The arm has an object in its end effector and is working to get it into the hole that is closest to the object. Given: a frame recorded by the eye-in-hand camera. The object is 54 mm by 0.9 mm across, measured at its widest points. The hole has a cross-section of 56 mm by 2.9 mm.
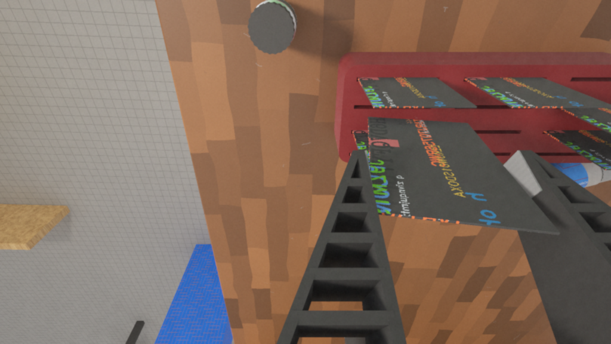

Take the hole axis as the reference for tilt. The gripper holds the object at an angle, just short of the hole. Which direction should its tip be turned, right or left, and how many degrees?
Left, 10 degrees

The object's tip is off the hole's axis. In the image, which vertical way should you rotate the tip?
Up

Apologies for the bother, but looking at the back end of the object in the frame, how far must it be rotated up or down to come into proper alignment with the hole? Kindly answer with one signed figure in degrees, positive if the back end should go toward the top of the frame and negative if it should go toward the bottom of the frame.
-2°

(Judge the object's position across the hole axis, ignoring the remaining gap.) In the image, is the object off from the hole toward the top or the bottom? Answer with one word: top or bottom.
top

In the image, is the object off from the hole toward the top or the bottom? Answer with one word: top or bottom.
top
